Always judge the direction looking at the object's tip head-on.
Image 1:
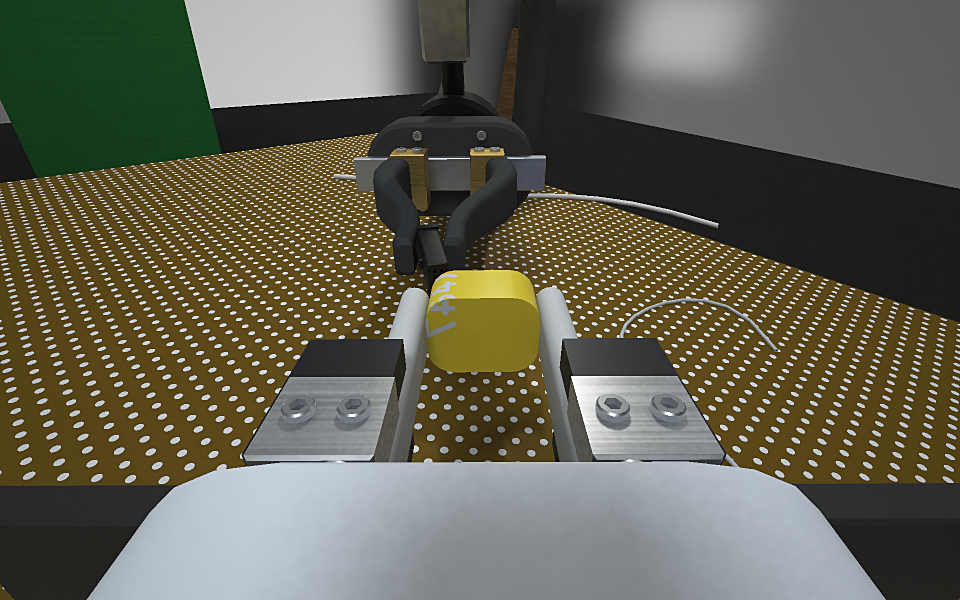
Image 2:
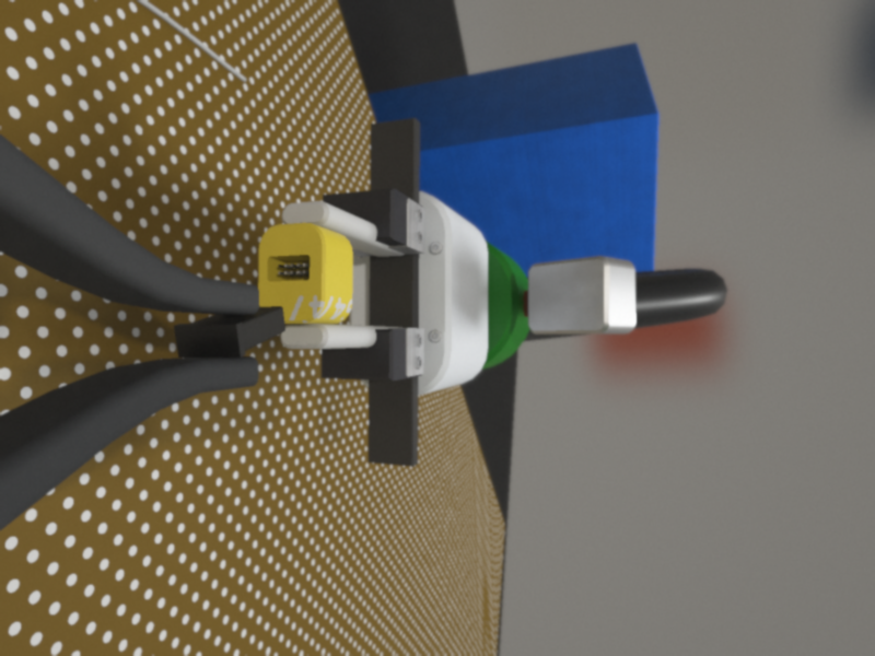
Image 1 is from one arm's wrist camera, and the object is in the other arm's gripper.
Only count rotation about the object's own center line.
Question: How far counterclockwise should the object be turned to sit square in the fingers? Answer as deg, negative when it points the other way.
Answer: 1
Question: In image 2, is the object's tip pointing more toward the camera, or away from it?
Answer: Away
